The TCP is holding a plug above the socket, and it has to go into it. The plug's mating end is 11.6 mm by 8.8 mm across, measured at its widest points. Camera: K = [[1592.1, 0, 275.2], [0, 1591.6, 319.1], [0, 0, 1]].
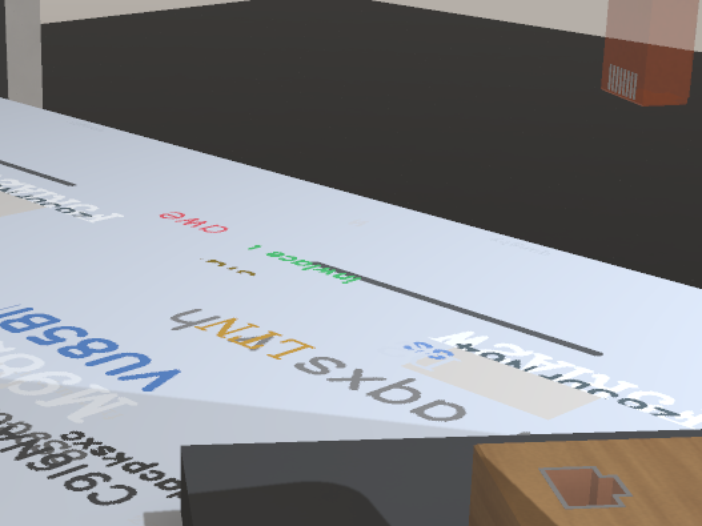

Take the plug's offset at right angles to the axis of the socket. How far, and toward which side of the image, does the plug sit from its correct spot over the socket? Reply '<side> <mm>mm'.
right 4mm

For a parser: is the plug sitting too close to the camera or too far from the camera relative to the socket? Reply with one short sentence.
It is too far from the camera.
